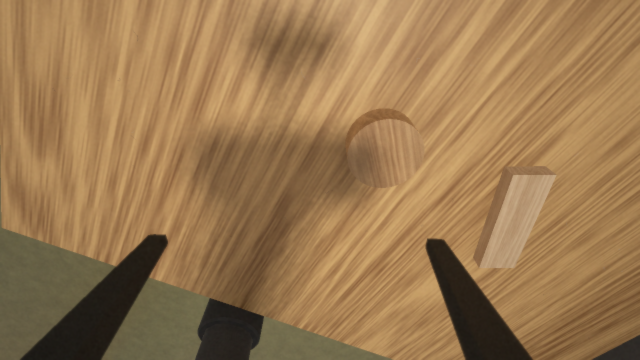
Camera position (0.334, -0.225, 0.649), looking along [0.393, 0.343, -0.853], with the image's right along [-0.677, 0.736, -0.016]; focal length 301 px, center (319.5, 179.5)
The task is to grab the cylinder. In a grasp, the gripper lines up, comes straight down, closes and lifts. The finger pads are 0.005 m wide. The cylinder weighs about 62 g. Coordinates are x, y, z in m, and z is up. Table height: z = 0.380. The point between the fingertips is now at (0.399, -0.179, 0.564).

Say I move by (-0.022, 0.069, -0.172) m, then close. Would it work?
Yes

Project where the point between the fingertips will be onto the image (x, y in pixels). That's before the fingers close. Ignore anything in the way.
(384, 136)

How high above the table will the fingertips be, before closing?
0.012 m
